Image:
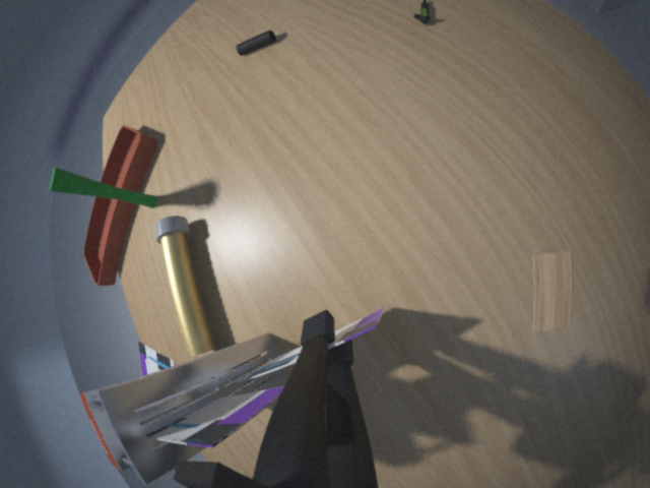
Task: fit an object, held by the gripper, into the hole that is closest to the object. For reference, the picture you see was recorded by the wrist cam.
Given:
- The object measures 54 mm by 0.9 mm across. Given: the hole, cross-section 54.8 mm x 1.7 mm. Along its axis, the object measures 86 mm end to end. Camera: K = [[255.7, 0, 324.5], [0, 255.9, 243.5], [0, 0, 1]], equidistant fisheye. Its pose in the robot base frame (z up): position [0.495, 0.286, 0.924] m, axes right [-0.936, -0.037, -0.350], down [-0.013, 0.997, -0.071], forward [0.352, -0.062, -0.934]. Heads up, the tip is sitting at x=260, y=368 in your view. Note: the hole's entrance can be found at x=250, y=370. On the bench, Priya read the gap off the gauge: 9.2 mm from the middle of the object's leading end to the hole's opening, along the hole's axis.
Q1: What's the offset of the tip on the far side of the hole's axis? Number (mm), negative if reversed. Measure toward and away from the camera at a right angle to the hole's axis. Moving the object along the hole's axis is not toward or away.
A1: -0.1
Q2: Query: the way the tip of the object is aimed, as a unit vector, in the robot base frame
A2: [0.85, 0.52, 0.06]
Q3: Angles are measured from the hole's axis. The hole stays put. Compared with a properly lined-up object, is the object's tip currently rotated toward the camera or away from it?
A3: The tip is rotated 3° toward the camera.
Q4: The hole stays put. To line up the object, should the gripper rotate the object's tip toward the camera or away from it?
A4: Rotate the tip 3° away from the camera.
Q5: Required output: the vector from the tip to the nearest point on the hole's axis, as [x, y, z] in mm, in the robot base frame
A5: [0.0, 0.0, -0.1]
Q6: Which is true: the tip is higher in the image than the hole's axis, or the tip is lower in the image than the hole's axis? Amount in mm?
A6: 0.0 mm
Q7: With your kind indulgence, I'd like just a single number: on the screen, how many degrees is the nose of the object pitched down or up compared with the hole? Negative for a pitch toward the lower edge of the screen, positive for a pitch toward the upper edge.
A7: -4°
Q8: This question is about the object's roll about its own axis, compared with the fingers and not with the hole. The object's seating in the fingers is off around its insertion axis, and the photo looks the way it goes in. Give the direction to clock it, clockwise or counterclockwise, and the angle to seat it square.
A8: counterclockwise, 30°
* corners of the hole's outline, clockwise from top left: x=223, y=383, x=270, y=358, x=271, y=360, x=224, y=386
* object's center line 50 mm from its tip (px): x=324, y=342
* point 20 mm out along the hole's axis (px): x=272, y=364
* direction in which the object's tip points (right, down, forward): [-0.84, 0.50, 0.21]
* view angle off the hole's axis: 47°
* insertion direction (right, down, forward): [-0.85, 0.45, 0.28]
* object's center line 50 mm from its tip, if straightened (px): x=325, y=348
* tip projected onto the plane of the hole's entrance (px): x=250, y=371
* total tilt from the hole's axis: 5°
